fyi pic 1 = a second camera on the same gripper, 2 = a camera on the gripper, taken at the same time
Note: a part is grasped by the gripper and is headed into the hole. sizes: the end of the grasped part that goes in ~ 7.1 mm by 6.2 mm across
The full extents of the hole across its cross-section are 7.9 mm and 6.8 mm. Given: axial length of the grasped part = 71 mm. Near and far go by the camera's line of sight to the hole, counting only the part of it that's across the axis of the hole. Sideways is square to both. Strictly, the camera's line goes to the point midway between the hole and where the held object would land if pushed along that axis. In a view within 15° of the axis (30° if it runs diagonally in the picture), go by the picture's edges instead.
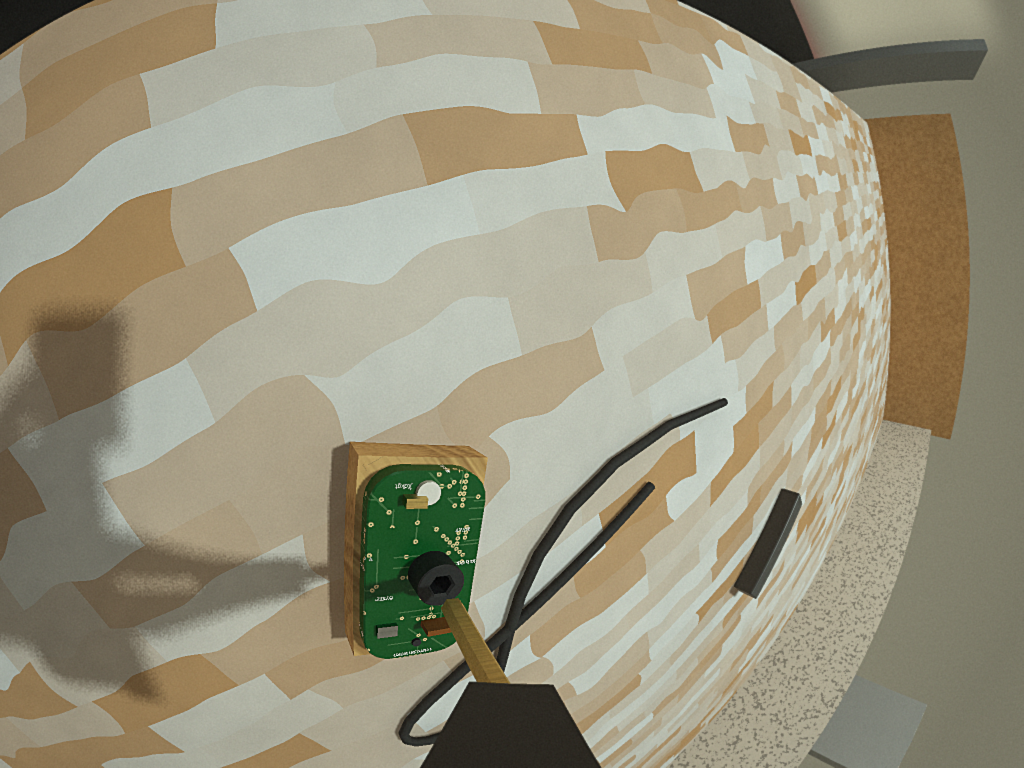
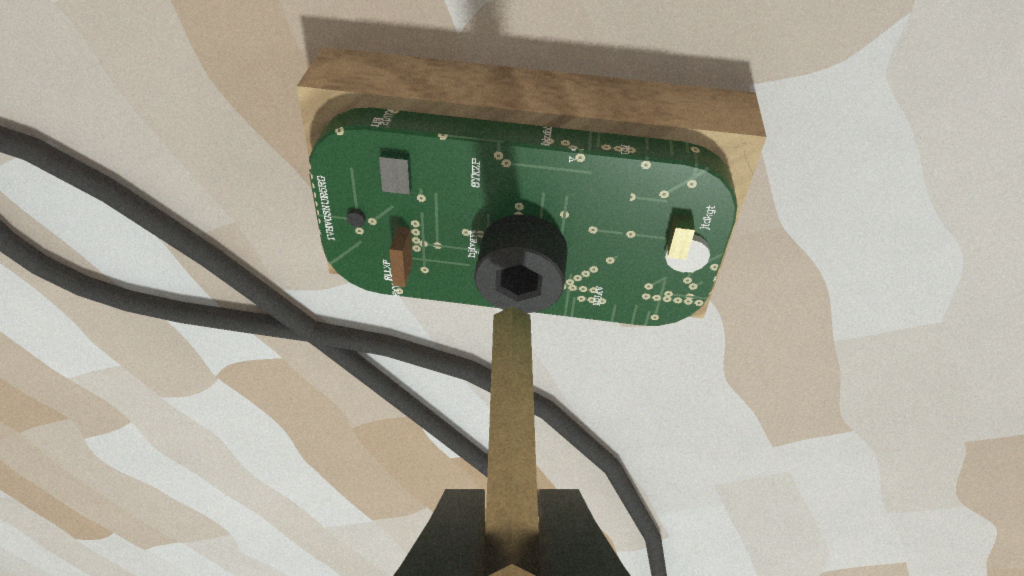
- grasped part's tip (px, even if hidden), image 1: (452, 606)
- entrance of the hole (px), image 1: (441, 586)
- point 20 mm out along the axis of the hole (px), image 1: (470, 622)
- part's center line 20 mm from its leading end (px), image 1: (471, 643)
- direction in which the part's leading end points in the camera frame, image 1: [-0.37, -0.02, 0.93]
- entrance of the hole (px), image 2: (518, 283)
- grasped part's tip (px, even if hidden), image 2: (512, 321)
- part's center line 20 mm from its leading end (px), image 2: (512, 403)
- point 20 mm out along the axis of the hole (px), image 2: (504, 368)
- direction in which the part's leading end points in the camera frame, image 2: [0.00, -0.55, 0.83]
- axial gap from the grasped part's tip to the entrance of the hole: 11.1 mm
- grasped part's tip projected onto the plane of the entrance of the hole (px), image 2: (519, 277)
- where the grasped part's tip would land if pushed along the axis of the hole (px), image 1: (437, 586)

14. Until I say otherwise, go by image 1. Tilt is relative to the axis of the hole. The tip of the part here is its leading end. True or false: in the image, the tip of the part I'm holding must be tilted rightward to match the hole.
False

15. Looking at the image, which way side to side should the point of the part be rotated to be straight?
Left

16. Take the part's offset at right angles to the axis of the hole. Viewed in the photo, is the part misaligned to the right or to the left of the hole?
Left

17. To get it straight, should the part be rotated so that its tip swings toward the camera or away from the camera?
Toward the camera

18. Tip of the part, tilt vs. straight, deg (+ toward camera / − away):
-11°

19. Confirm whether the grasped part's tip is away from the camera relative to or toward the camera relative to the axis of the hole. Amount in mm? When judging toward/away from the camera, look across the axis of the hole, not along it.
toward, 0.9 mm

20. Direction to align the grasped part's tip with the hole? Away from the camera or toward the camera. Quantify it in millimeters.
away, 0.9 mm

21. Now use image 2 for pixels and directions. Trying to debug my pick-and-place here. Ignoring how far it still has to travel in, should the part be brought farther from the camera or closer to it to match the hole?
Farther

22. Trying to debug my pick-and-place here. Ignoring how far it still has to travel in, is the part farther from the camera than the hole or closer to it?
Closer
